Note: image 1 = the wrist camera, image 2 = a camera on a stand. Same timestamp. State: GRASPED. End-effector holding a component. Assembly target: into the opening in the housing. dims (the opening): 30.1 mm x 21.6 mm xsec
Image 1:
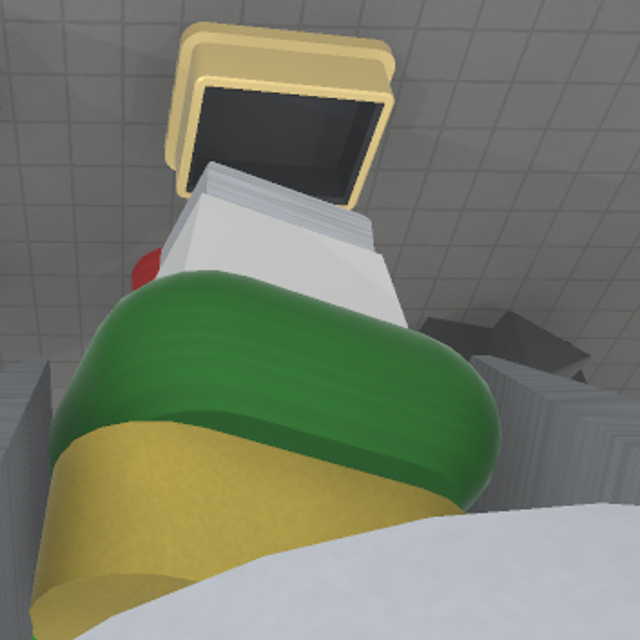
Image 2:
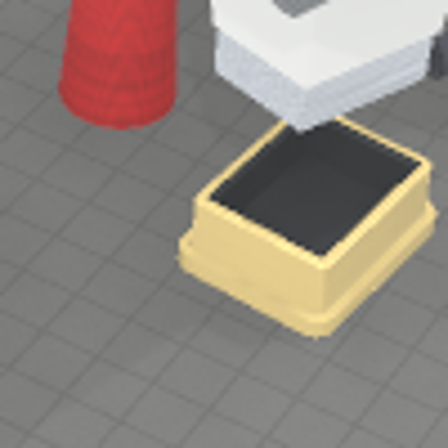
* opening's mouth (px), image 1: [280, 149]
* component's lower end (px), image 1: [263, 230]
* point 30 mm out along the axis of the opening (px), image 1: [299, 264]
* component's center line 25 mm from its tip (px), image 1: [262, 339]
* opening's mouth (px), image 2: [315, 180]
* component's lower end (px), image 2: [319, 77]
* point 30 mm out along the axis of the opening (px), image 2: [333, 41]
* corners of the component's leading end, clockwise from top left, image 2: [218, 73], [337, 24], [419, 80], [300, 132]
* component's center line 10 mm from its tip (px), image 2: [327, 27]
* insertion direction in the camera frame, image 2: [-0.05, 0.85, 0.53]
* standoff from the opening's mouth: 17.9 mm
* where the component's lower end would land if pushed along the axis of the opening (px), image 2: [309, 158]
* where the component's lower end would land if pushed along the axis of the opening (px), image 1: [254, 164]

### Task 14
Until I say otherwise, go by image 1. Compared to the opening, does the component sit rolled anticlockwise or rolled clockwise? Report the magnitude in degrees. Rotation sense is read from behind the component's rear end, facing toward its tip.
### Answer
clockwise, 14°

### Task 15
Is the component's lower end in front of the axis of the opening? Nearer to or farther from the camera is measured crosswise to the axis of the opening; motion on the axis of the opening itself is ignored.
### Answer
no

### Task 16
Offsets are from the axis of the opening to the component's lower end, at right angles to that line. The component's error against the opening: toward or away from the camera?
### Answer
Away

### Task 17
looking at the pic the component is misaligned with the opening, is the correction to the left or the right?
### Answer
to the right

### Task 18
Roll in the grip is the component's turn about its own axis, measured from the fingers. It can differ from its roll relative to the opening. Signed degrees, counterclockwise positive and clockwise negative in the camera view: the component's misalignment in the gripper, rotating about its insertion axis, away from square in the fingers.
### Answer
-20°

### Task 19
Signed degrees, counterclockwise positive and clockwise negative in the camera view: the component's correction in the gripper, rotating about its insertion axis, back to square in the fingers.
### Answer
20°

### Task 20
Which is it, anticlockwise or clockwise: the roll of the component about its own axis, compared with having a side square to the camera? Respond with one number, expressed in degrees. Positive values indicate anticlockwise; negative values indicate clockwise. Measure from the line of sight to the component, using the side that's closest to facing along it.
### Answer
-26

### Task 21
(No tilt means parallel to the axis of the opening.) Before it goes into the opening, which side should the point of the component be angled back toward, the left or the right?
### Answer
It should be angled back toward the left.

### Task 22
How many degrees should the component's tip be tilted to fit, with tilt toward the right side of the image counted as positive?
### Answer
-5°
